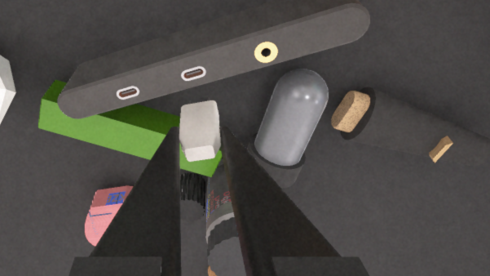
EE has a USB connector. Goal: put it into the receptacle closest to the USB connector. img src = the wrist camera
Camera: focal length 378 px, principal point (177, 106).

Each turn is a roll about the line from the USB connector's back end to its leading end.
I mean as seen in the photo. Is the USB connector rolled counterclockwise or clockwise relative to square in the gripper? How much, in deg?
counterclockwise, 13.3 deg
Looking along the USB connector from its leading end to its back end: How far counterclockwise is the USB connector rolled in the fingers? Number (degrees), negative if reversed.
-13.3
